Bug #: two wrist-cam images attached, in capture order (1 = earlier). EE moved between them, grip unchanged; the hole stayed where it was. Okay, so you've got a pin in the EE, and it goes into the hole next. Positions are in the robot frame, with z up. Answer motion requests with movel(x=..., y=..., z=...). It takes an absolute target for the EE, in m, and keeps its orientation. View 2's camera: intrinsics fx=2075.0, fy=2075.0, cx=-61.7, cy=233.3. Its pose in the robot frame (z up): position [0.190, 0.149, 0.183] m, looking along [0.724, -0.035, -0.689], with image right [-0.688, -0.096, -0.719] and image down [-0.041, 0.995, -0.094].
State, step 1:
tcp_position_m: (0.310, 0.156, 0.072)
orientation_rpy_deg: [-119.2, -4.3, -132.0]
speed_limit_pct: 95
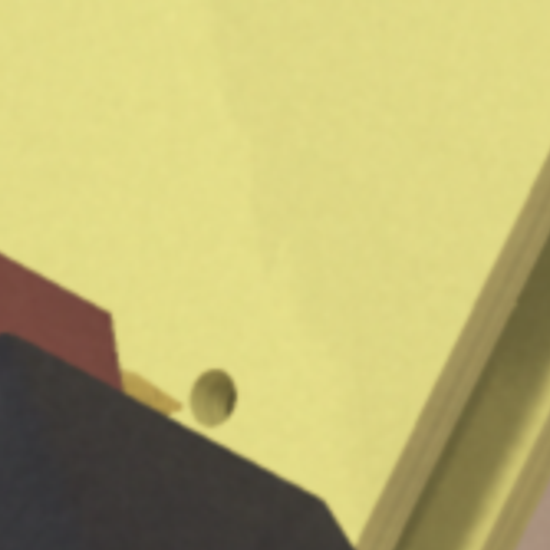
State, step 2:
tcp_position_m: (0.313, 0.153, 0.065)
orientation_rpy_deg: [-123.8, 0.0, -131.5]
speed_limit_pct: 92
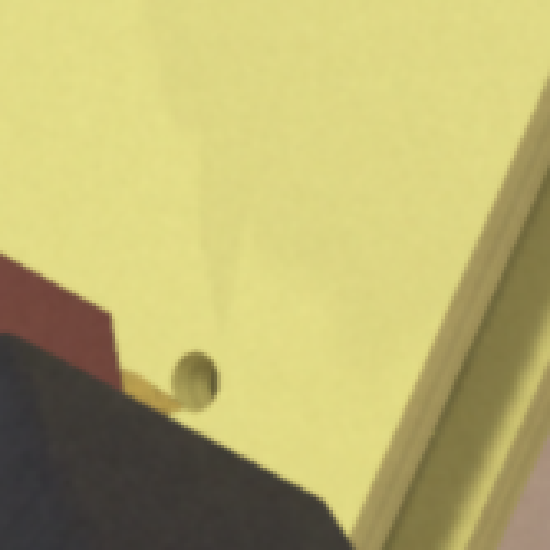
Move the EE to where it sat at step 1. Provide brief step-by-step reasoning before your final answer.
Now at (0.313, 0.153, 0.065)
Move by (-0.003, 0.003, 0.007)
x: 0.313 - 0.003 = 0.310
y: 0.153 + 0.003 = 0.156
z: 0.065 + 0.007 = 0.072
=> movel(x=0.310, y=0.156, z=0.072)

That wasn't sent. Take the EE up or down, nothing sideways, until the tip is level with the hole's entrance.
movel(x=0.313, y=0.153, z=0.058)

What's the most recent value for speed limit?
92%
